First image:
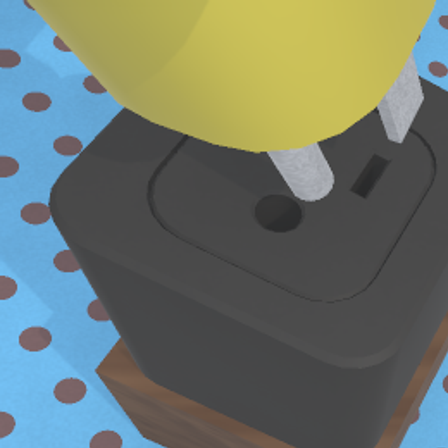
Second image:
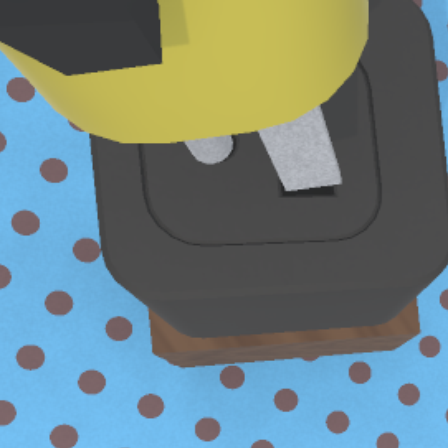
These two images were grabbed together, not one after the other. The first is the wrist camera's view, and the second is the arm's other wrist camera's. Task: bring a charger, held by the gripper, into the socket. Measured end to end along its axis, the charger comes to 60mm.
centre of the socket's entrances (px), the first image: (302, 176)
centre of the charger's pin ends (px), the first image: (336, 140)
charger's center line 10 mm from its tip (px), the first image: (306, 76)
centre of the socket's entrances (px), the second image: (262, 138)
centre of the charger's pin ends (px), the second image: (264, 141)
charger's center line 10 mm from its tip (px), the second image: (236, 81)
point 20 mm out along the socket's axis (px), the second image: (255, 57)
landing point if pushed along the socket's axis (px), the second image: (266, 170)
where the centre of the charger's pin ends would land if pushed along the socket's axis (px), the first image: (334, 192)
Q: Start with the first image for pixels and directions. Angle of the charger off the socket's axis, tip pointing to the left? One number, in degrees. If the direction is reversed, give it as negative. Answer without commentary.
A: -18
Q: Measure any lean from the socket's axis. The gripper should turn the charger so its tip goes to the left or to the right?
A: So the tip goes to the left.
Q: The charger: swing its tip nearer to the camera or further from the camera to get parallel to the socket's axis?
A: nearer
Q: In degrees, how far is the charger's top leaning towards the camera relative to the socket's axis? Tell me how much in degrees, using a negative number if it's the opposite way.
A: 6
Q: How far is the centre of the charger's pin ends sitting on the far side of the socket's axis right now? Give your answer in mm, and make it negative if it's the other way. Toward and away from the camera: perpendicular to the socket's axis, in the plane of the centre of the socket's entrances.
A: -2
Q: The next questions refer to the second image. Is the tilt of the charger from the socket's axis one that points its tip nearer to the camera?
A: yes
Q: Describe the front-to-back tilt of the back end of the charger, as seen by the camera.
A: Leaning away from the camera
